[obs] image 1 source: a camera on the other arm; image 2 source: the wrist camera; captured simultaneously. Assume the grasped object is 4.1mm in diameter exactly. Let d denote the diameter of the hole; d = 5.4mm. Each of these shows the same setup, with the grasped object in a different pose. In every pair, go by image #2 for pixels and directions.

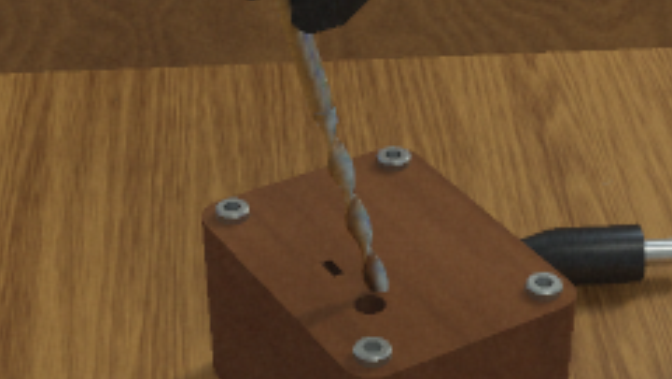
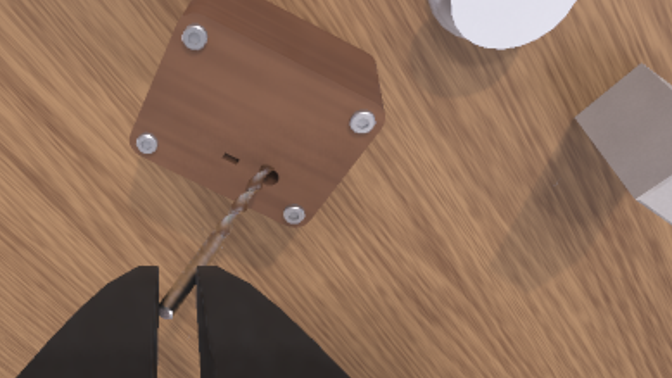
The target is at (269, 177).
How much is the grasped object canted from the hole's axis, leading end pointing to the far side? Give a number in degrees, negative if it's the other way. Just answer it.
-4
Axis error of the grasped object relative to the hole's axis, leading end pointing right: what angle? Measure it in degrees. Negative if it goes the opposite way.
16
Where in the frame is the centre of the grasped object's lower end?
(267, 167)
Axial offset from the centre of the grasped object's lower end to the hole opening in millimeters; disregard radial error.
0.7 mm

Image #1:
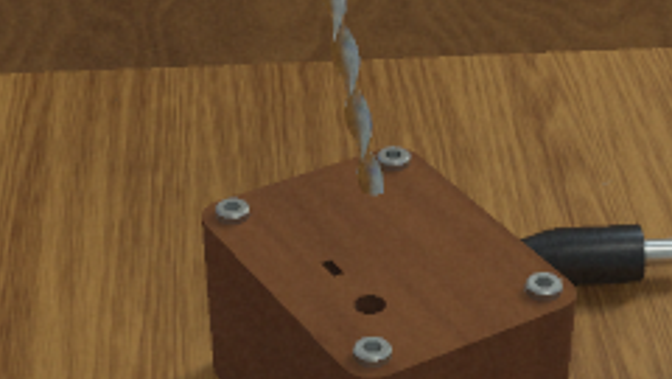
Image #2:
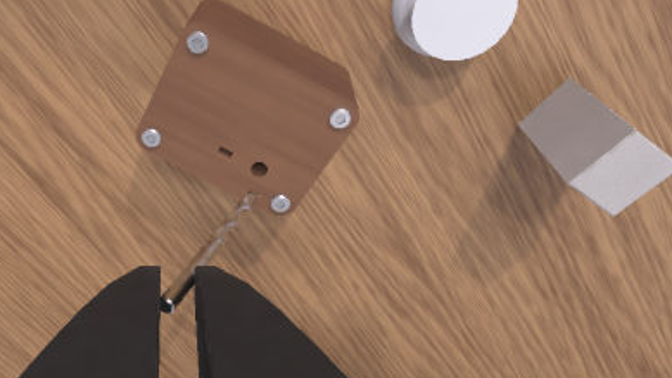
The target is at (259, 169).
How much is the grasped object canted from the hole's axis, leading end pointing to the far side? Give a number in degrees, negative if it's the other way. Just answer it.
3
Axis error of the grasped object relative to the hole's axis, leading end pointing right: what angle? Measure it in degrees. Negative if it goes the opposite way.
15
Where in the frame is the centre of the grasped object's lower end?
(253, 193)
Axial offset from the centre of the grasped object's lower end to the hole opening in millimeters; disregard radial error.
20.5 mm

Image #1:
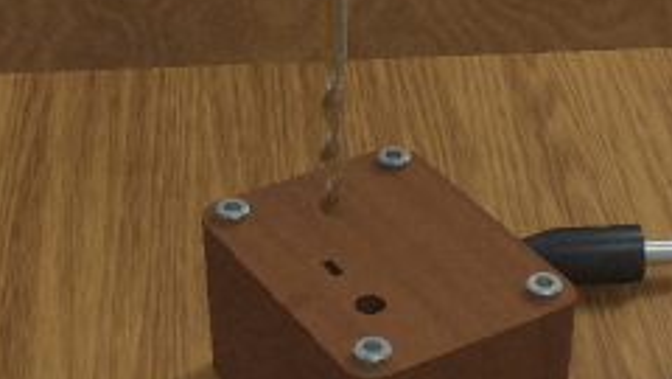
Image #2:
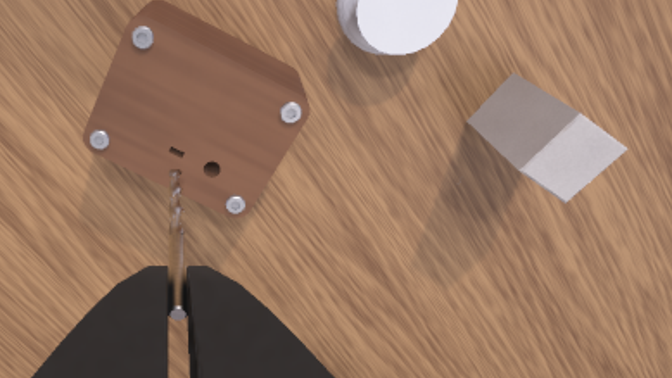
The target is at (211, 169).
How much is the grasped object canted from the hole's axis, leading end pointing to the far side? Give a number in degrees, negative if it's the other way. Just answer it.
-5
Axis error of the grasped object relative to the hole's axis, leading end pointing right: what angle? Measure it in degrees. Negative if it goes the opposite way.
-7
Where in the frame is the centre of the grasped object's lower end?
(175, 171)
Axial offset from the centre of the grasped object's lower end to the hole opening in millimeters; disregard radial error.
12.0 mm
